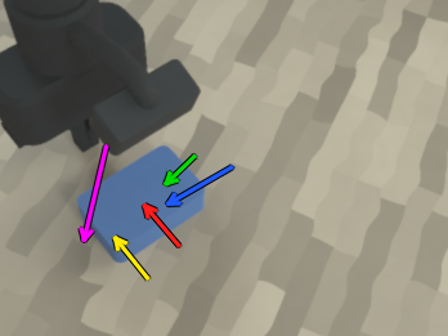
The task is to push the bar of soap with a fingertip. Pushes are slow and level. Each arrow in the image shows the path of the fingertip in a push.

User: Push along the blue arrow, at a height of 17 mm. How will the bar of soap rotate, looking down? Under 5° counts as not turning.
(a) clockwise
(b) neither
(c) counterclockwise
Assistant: a

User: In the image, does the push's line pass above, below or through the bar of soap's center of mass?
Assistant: Below it

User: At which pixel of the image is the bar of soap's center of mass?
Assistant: [142, 202]

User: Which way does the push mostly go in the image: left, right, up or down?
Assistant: left

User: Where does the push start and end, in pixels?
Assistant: From [231, 167] to [168, 203]
